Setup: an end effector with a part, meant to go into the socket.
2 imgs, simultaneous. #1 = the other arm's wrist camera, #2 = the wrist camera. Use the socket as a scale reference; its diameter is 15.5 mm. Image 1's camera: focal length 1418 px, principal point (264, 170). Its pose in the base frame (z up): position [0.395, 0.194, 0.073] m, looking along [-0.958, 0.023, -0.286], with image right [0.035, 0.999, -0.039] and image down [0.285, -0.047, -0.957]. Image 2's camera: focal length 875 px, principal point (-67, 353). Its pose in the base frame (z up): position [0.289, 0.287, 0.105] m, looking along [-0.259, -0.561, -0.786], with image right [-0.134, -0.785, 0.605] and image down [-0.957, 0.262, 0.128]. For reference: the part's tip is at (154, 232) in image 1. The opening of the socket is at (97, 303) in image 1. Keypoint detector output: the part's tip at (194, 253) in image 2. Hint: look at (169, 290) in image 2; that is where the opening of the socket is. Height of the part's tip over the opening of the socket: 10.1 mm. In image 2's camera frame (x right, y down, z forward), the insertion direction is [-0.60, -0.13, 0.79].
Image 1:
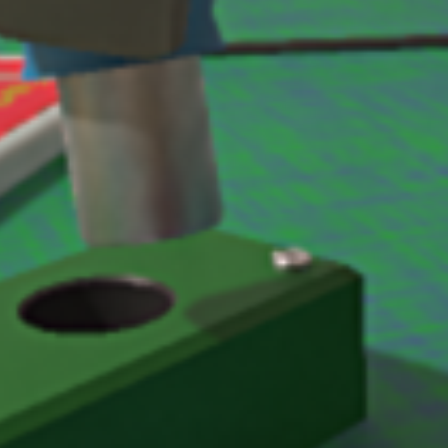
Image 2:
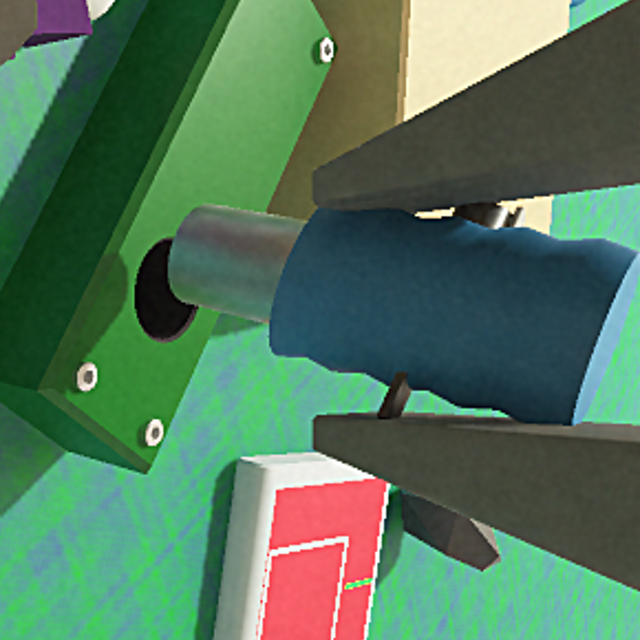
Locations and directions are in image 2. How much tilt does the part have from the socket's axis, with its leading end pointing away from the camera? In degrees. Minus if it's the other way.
-8
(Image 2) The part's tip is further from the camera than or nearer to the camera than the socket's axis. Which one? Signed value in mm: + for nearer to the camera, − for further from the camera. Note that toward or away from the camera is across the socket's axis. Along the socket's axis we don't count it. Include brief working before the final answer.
Image 2: leading end at (194, 253), socket at (169, 290)
Image 1: leading end at (154, 232), socket at (97, 303)
Let g be the gap along the axis, d the offset away from image 2's camera, and s the offset downward in image 2
s ≈ -5.7 mm
In image 2 it looks 2.8 mm out along the axis: 0.79 g + 0.61 d + 0.02 s = 2.8
In image 1 it looks 5.9 mm across the axis (right is positive): -0.94 d + 0.35 s = 5.9
Solving: g = 10.2 mm, d = -8.4 mm
Final answer: 8.4
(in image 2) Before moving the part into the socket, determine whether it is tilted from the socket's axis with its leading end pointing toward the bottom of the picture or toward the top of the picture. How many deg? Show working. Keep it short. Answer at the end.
Leading end at (194, 253)
30 mm back along its center line: (424, 302)
If it were straight, that would be at (417, 263)
The difference has a component of 38.8 px toward the bottom of the picture
At about 8.8 px/mm, that's 38.8 / 8.8 = 4.4 mm
Its tail end leans asin(4.4 / 30) = 8° that way, so its leading end points toward the top of the picture
Final answer: up, 8 degrees
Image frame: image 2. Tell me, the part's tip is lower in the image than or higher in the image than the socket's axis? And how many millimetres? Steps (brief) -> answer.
Leading end at (194, 253), socket at (169, 290)
Gap along the axis ≈ 10.1 mm
Pushed straight in, it lands at (137, 250)
Its miss has a component of 37.6 px toward the top of the picture
Scale that way ≈ 6.63 px/mm
Offset = 37.6 / 6.63 = 5.7 mm
Final answer: higher, 5.7 mm
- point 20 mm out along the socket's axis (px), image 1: (82, 115)
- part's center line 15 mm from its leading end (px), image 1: (129, 77)
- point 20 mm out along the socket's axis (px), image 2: (288, 300)
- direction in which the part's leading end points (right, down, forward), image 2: [-0.70, -0.27, 0.66]
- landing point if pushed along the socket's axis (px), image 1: (160, 329)
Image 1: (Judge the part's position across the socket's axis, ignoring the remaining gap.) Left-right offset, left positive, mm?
-6.1 mm
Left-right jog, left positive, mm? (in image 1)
6.1 mm
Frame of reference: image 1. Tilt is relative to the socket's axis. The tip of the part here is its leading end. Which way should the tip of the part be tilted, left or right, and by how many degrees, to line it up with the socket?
Left, 5 degrees
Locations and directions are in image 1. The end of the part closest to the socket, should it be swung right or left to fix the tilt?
It should be swung left.
